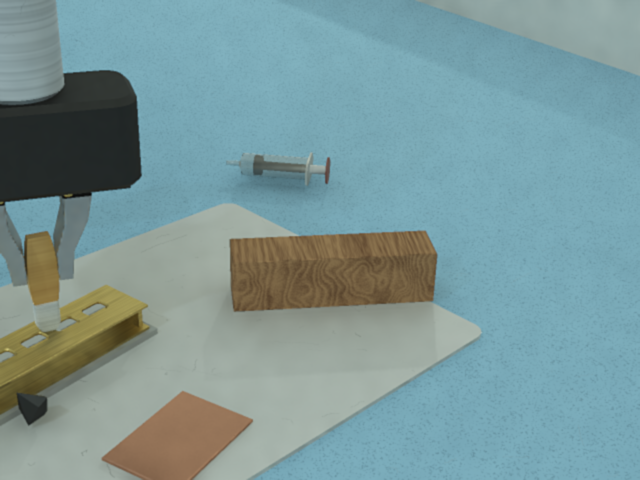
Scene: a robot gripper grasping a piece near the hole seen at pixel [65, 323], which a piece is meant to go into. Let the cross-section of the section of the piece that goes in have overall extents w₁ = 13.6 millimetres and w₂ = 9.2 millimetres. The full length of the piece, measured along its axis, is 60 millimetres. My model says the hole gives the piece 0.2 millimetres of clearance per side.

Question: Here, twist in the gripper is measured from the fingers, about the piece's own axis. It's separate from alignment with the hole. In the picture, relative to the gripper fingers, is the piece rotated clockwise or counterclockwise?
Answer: It's rotated counterclockwise.
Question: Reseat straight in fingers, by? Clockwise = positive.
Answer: +9°
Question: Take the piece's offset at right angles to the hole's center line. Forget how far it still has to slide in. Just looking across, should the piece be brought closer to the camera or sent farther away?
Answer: farther away
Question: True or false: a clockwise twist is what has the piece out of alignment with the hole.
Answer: True
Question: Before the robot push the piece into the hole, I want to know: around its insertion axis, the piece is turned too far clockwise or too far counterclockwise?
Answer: Too far clockwise
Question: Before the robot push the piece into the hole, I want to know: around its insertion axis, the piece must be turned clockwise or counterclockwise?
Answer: Counterclockwise
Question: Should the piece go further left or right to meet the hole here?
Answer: right
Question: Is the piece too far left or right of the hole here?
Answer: left
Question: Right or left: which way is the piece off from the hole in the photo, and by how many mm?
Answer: Left, 9.3 mm
